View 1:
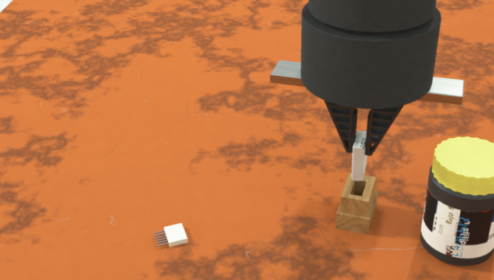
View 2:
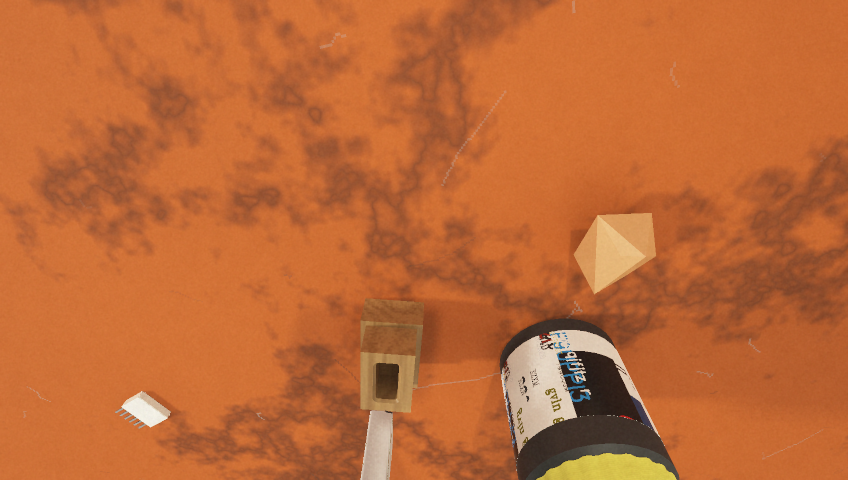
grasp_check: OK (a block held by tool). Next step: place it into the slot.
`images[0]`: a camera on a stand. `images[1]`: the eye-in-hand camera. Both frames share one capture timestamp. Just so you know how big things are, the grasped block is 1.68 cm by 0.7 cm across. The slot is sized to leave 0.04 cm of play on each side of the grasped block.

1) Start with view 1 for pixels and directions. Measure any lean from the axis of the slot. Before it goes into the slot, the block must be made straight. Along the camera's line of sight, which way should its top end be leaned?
Away from the camera
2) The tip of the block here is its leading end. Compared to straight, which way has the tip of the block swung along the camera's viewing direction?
Away from the camera
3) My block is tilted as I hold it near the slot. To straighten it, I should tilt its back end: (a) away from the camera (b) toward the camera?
a
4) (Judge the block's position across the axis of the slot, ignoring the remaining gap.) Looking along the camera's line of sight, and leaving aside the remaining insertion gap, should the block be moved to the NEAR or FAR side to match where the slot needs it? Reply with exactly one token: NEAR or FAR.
FAR
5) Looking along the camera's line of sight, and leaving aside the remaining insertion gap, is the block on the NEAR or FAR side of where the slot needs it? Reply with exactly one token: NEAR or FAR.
NEAR
